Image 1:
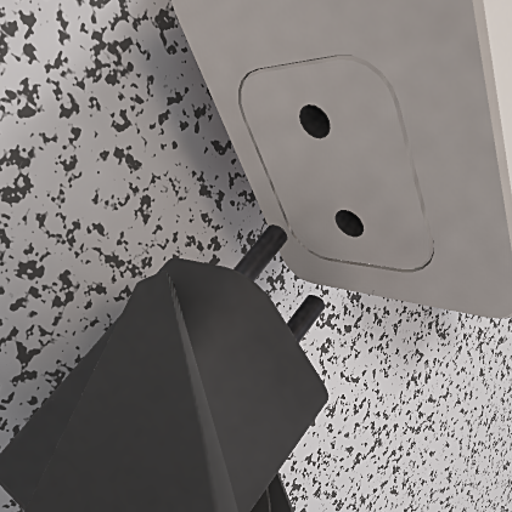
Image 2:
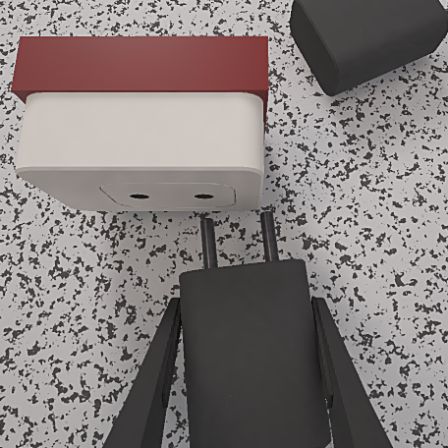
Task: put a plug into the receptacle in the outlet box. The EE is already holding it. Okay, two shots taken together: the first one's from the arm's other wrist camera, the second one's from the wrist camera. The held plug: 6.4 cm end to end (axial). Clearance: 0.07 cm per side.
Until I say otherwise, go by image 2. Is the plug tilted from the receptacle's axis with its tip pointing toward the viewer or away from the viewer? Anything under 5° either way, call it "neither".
neither

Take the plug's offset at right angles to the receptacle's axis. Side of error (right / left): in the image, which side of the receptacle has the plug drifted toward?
Right

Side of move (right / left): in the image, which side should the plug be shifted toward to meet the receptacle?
Left

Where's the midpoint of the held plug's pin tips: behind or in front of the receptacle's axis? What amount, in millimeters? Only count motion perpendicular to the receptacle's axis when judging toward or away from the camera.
behind, 11.0 mm

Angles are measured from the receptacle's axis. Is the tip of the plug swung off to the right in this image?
No.

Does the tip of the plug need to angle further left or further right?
Further right
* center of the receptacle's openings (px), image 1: (332, 175)
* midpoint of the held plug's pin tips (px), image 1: (299, 267)
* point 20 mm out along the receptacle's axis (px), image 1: (255, 252)
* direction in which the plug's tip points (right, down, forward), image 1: [0.60, -0.75, 0.27]
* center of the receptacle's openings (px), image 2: (171, 196)
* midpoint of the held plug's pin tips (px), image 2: (236, 215)
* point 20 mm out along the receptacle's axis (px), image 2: (168, 265)
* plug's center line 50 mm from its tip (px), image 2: (255, 388)
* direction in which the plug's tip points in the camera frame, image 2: [-0.11, -0.94, 0.33]
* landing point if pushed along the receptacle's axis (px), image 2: (236, 206)
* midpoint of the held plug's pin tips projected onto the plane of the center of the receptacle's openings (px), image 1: (308, 257)
